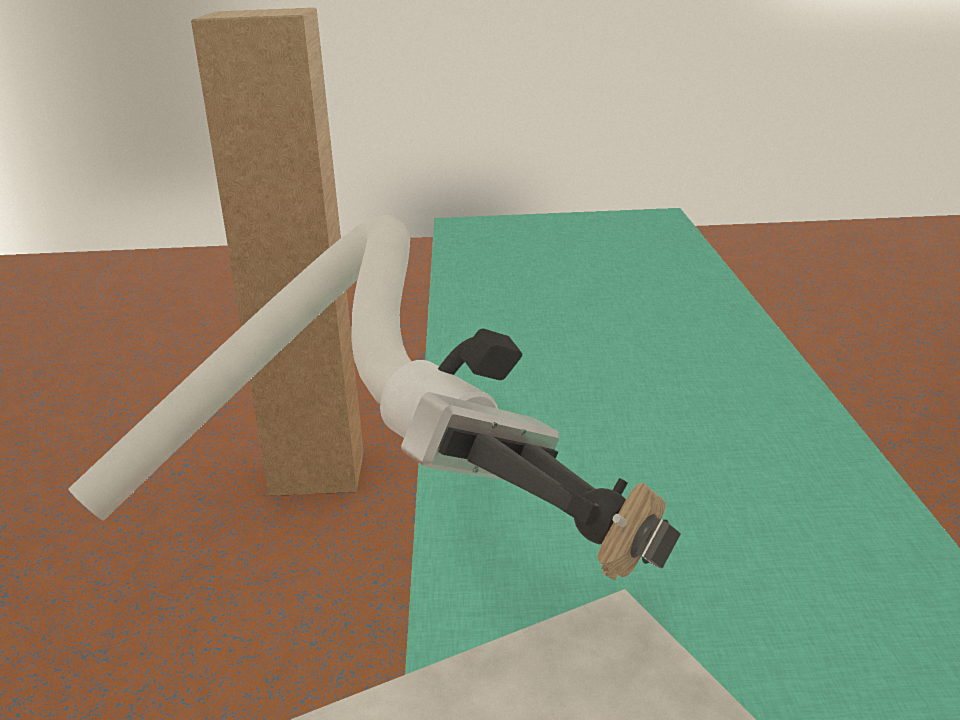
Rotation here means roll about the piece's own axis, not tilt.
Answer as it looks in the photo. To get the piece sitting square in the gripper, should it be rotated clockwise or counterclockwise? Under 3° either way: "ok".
Counterclockwise
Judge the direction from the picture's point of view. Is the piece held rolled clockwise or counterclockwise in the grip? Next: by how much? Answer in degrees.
Clockwise, 17°
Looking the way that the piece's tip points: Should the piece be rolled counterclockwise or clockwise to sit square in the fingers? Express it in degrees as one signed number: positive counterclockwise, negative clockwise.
-17
